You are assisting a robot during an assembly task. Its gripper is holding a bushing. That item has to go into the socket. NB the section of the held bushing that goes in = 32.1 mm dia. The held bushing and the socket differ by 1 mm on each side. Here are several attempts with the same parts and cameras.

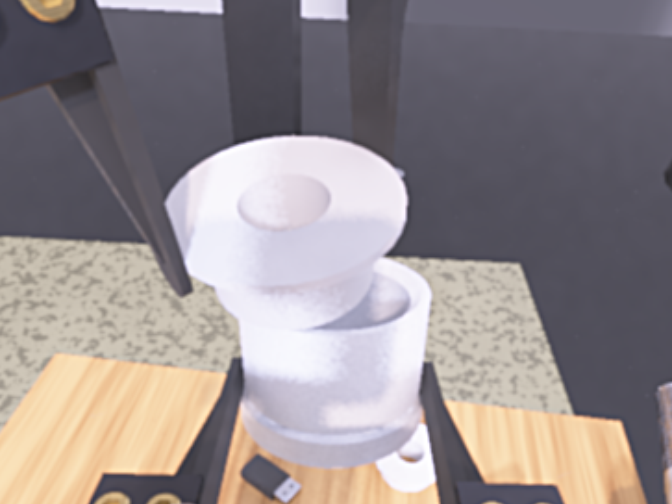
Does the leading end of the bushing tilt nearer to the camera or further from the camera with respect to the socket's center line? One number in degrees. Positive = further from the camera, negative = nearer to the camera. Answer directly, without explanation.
19

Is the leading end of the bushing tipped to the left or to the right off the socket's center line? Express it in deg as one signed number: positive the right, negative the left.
5

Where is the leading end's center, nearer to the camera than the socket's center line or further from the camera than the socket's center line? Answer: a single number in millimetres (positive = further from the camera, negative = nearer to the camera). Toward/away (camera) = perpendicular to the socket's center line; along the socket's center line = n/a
-6

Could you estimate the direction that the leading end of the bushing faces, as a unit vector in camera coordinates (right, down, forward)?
[0.06, 0.62, 0.78]

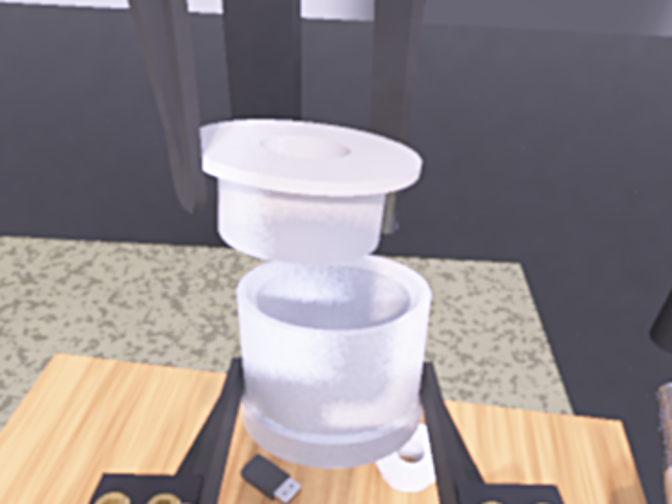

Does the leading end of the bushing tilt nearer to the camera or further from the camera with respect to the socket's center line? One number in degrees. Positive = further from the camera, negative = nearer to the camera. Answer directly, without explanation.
2

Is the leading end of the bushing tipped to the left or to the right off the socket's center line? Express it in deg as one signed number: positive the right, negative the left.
-5

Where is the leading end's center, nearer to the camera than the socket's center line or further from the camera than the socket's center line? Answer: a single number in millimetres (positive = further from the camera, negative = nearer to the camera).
-1

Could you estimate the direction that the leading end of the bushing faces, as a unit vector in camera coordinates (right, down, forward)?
[-0.10, 0.82, 0.56]

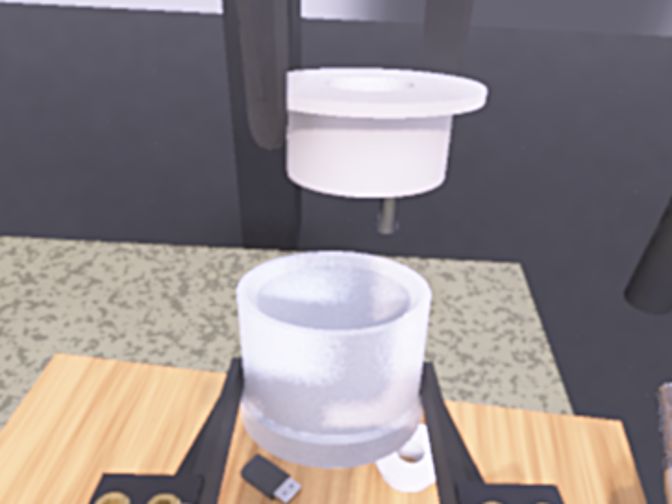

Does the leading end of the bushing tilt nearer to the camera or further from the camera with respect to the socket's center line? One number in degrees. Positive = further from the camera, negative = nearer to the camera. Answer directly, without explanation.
2

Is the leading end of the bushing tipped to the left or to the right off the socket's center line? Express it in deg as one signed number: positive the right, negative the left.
0

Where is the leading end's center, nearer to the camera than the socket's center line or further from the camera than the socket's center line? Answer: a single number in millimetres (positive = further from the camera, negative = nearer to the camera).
8

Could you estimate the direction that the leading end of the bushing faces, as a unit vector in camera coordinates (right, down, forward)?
[-0.02, 0.83, 0.56]
